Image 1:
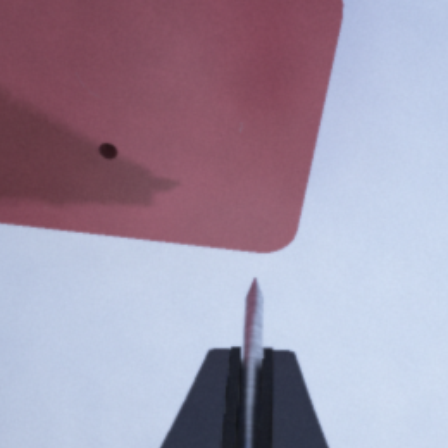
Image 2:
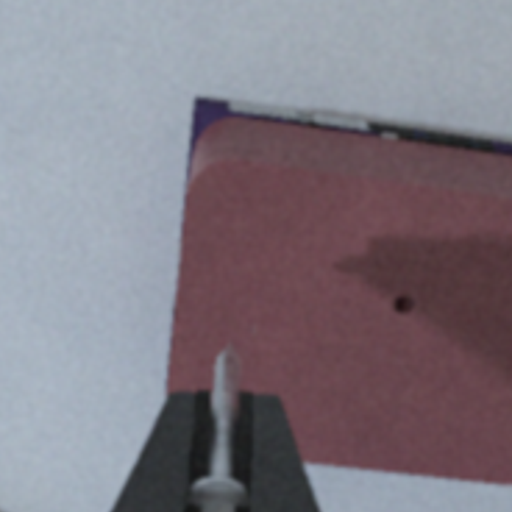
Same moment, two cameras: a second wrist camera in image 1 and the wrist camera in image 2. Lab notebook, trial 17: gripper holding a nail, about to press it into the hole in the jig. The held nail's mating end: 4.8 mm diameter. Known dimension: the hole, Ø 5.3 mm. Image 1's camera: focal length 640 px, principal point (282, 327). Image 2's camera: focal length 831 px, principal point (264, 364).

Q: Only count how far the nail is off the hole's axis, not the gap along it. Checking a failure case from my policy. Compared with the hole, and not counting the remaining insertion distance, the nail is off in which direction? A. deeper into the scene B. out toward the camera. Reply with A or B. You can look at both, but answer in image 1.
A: A
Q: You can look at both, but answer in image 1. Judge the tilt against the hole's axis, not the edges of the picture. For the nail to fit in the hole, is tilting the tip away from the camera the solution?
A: Yes
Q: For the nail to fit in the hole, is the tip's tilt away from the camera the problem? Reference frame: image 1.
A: No
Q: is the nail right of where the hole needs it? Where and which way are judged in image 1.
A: yes
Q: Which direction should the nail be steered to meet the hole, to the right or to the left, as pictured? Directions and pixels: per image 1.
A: It should be steered to the left.
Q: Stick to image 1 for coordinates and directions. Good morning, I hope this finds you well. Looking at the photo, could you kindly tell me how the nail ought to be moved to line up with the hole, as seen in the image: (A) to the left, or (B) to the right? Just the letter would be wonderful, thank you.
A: A
